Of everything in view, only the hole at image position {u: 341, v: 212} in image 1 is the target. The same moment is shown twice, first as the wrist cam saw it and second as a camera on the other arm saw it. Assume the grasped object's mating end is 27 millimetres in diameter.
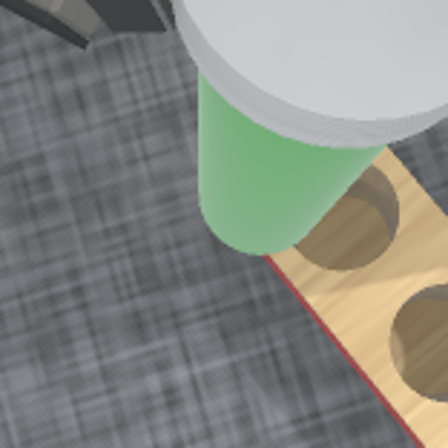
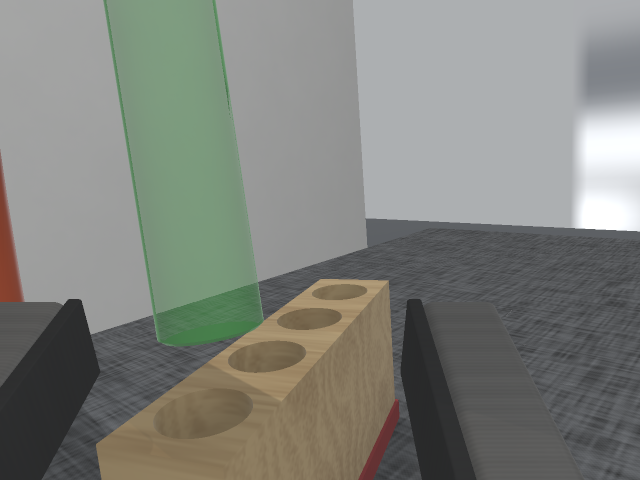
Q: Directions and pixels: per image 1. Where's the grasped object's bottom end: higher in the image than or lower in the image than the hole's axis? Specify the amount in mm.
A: 0 mm

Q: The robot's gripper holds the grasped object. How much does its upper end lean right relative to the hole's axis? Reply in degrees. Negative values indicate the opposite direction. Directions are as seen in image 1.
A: 9

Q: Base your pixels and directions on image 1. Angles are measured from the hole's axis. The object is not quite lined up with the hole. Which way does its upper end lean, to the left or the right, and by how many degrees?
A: To the right, 9°

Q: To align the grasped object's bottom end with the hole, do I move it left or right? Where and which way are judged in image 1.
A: Right

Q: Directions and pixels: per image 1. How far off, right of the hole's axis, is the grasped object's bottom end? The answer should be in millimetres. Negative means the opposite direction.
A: -17

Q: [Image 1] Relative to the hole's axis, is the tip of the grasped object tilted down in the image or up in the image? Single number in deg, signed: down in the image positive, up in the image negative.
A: 0
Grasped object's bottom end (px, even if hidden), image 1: [260, 194]
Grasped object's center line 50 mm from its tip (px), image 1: [278, 147]
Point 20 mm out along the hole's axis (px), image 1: [340, 199]
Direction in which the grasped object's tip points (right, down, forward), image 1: [-0.12, 0.11, 0.99]
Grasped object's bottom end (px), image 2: [212, 332]
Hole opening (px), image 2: [204, 411]
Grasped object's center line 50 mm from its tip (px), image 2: [182, 139]
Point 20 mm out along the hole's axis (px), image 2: [196, 348]
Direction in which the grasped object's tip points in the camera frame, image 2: [0.14, 0.99, 0.04]
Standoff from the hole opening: 30 mm
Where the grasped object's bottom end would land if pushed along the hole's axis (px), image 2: [224, 437]
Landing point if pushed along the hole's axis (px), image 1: [271, 214]

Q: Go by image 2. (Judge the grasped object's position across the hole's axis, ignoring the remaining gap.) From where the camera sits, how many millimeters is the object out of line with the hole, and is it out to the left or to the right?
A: 5 mm, to the right
